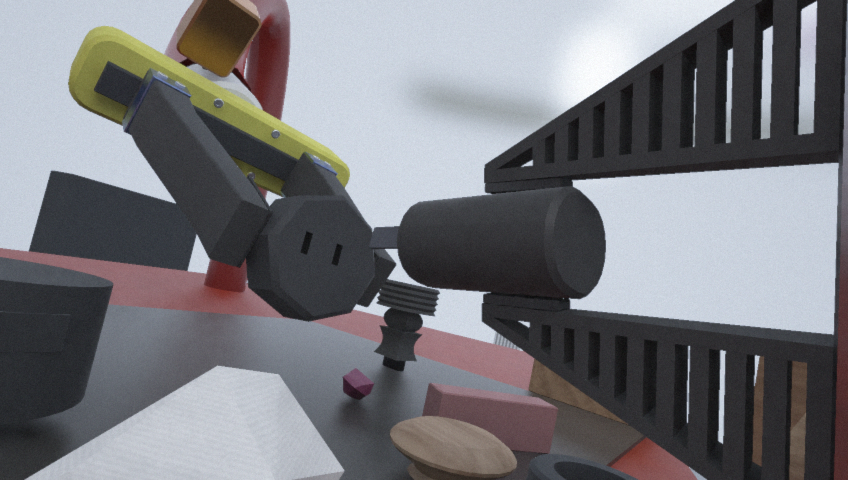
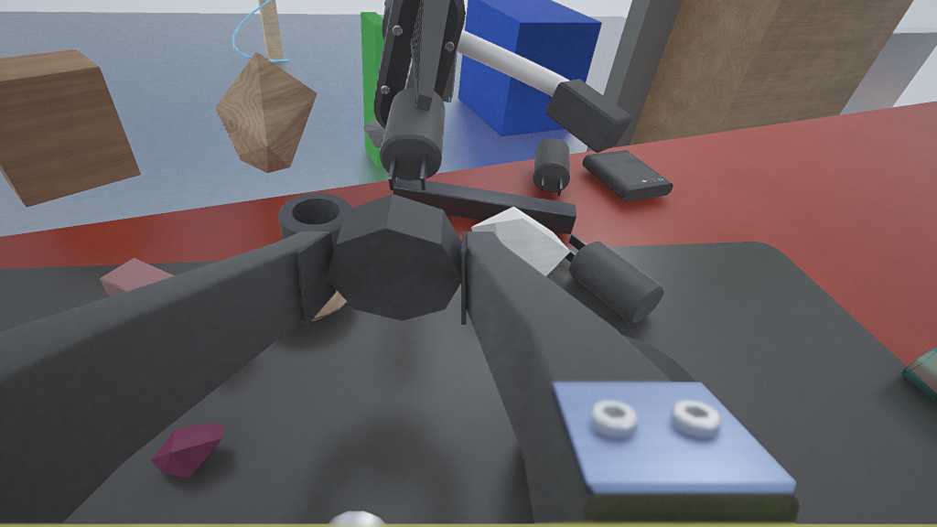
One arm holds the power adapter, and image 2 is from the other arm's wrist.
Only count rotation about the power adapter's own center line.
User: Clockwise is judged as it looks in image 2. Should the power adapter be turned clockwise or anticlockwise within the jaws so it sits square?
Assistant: clockwise
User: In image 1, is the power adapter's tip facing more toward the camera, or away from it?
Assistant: away
